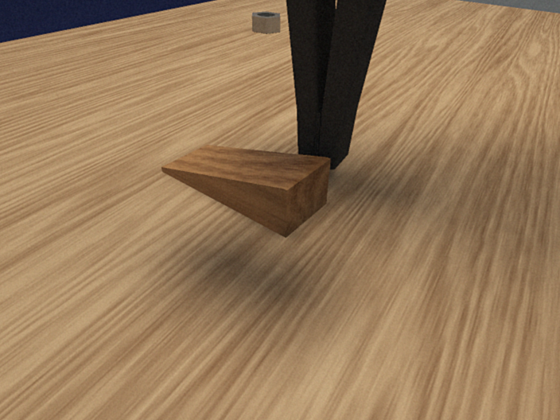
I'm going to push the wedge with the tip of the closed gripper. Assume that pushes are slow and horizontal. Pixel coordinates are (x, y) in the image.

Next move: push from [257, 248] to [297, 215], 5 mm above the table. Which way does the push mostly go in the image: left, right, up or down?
right

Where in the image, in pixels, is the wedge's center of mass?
[256, 180]

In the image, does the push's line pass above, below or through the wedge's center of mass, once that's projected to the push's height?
Below it

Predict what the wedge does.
It slides, and turns counterclockwise by about 20° (seen from above).
